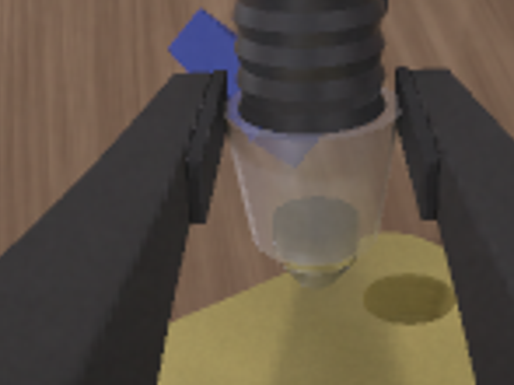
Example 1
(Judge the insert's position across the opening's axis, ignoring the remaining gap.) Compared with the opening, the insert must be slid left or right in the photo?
Right
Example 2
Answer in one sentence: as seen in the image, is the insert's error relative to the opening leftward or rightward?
Its error is leftward.
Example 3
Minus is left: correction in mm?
14.4 mm
